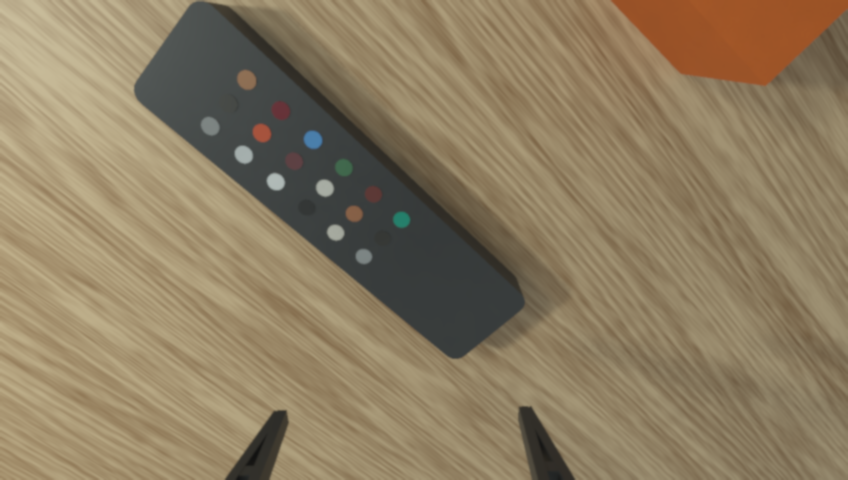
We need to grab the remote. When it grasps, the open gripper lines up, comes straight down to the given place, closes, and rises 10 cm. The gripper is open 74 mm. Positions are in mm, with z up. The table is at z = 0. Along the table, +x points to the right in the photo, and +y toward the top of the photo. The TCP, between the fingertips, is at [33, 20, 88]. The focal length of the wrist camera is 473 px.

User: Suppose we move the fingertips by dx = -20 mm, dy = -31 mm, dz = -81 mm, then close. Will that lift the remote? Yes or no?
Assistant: No

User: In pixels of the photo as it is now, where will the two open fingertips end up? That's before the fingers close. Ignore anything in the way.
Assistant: [298, 345] and [445, 342]

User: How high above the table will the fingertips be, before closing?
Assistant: 7 mm

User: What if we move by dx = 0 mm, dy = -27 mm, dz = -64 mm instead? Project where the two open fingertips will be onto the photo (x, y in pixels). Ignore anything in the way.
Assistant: [331, 359] and [489, 357]
